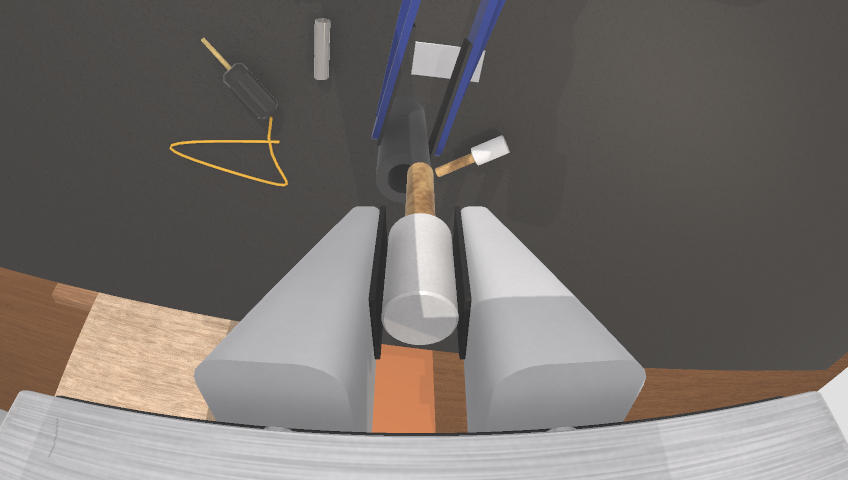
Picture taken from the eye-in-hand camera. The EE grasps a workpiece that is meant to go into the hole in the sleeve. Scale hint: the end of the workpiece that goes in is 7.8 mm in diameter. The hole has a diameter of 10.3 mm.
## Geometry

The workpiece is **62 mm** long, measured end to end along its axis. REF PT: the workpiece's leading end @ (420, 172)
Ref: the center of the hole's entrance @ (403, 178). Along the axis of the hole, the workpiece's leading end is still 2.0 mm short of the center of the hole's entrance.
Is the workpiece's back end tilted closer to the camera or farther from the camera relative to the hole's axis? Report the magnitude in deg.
0°

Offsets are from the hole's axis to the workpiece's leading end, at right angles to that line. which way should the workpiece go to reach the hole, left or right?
left

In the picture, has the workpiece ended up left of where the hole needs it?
No

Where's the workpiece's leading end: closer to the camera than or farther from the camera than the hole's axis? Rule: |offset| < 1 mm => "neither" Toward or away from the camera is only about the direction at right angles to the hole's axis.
closer

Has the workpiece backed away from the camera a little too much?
No

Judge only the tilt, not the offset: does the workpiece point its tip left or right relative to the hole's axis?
right
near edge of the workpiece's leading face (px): (420, 163)
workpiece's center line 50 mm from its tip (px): (420, 282)
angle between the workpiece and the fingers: 0°
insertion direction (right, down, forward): [-0.04, -0.59, 0.81]
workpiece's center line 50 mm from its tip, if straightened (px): (427, 282)
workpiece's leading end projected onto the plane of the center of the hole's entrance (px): (420, 169)
